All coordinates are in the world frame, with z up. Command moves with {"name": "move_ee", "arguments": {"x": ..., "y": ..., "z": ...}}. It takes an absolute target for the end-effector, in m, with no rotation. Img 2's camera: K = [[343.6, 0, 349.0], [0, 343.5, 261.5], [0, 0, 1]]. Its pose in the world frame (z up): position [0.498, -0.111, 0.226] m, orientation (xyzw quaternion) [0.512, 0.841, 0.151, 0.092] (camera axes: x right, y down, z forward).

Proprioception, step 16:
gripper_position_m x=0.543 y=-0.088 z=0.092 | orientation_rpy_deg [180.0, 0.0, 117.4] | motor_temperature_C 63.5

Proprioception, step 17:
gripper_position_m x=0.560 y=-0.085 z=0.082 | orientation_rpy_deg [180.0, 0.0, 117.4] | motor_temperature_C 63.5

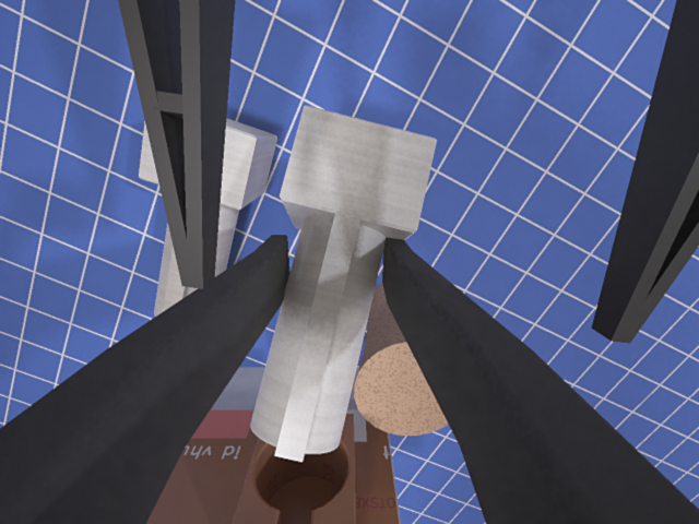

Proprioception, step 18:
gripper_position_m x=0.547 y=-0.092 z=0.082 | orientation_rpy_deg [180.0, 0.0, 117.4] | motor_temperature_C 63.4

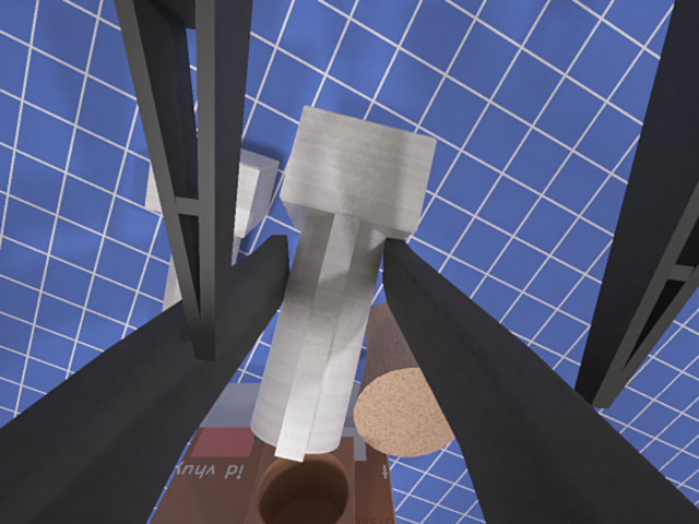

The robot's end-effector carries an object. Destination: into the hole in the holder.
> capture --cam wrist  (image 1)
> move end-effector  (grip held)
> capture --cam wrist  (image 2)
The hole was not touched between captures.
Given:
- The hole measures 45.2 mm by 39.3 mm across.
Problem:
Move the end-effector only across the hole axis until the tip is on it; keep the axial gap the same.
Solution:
{"name": "move_ee", "arguments": {"x": 0.546, "y": -0.090, "z": 0.082}}
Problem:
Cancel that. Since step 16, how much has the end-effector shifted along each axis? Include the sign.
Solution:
x=0.004 y=-0.004 z=-0.010
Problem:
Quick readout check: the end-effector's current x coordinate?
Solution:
0.547 m
